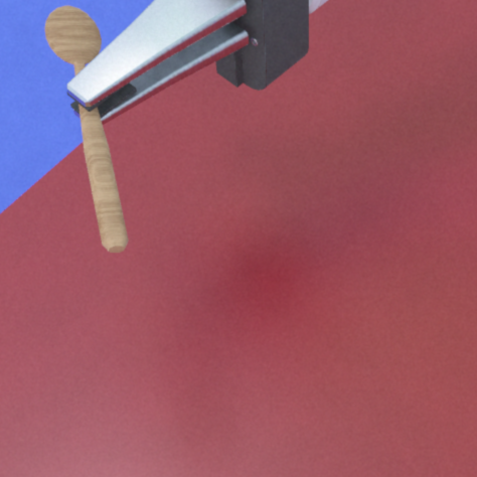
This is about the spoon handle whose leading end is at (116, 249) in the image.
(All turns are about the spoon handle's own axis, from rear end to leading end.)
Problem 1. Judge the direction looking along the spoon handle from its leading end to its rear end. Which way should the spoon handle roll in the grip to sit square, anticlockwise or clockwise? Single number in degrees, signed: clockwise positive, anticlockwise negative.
-17
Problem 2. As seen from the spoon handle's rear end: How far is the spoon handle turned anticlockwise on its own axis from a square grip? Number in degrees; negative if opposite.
17
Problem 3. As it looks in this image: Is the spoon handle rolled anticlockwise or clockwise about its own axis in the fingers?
clockwise
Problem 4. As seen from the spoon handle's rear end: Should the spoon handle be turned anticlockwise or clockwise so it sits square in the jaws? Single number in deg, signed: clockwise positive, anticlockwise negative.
17
